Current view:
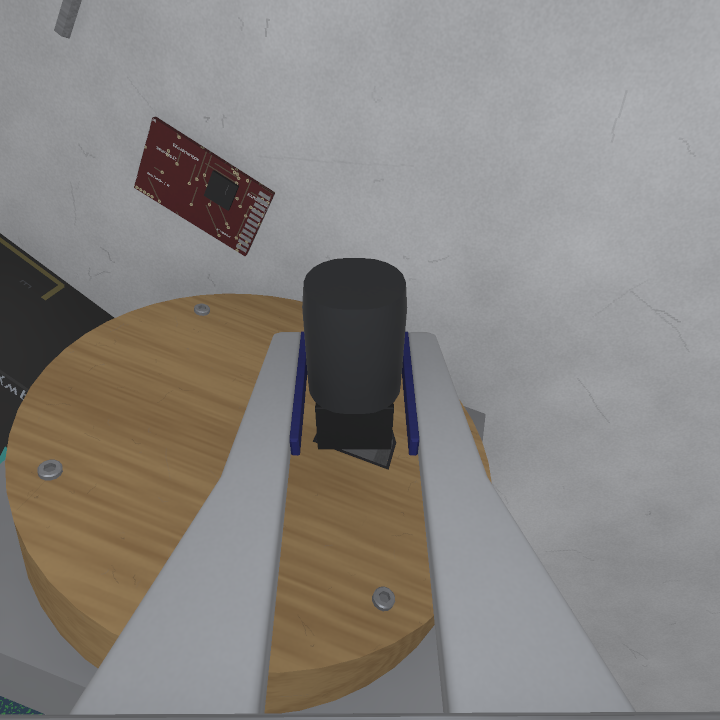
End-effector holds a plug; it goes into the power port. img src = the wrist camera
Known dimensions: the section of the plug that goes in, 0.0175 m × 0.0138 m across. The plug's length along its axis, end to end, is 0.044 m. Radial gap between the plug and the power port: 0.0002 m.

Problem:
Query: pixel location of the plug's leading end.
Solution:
(354, 427)
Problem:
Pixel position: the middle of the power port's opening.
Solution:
(358, 433)
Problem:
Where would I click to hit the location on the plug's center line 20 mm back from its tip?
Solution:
(354, 370)
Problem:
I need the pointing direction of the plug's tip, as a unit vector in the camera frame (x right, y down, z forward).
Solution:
[-0.01, 0.73, 0.68]
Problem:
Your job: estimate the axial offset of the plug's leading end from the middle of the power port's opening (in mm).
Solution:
2.5
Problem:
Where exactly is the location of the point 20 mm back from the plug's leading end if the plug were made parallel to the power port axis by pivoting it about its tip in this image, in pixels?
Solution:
(375, 368)
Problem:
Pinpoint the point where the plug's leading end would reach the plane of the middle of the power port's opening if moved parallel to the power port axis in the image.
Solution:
(352, 434)
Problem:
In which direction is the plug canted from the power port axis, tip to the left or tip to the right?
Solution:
right
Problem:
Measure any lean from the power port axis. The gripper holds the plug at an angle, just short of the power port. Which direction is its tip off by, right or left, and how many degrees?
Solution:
Right, 12 degrees
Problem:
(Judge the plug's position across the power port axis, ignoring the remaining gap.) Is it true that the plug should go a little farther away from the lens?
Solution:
Yes
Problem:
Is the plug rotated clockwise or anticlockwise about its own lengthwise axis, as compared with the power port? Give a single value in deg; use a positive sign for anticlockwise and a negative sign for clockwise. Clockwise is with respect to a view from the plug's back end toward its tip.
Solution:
16
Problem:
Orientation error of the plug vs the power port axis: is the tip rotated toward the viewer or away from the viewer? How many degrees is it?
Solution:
7° away
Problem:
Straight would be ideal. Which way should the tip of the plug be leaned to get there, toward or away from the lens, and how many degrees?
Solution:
Toward the lens, 7°
